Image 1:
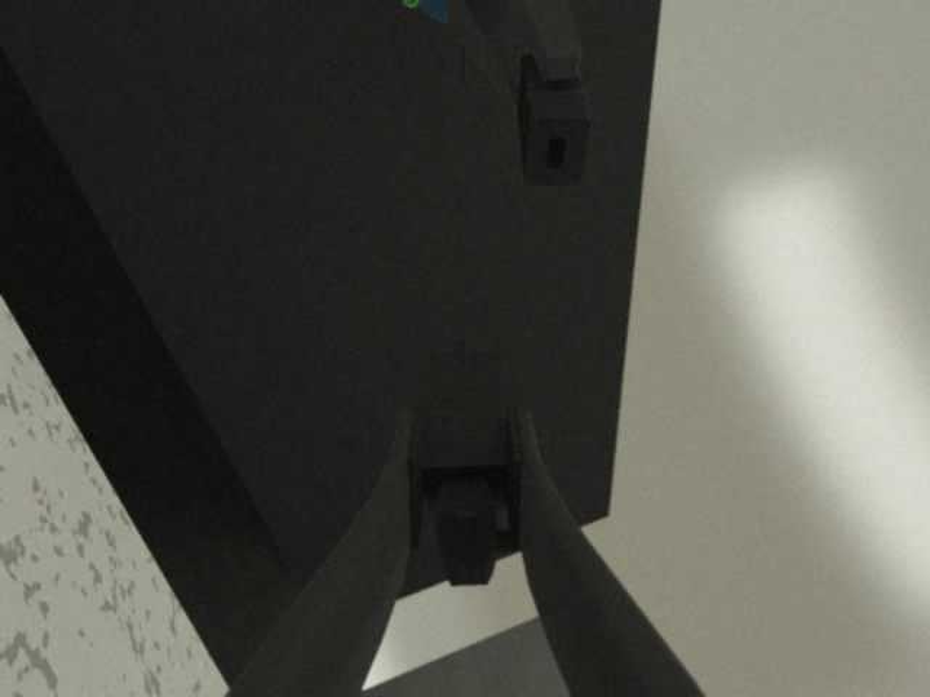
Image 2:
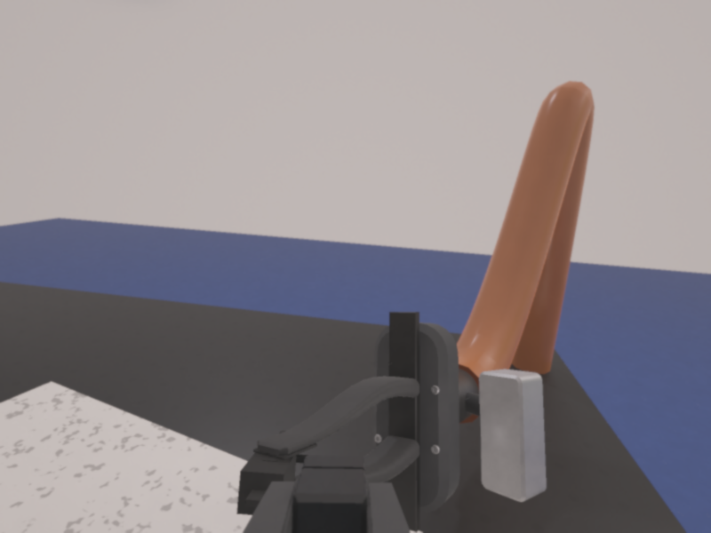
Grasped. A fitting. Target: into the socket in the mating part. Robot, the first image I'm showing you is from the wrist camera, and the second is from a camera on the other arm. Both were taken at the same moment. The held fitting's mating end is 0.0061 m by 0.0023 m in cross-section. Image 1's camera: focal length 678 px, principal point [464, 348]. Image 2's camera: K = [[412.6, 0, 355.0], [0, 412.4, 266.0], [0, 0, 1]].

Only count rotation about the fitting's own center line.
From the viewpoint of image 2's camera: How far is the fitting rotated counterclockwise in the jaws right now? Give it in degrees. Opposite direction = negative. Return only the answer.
-2
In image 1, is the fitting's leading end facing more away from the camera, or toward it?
away
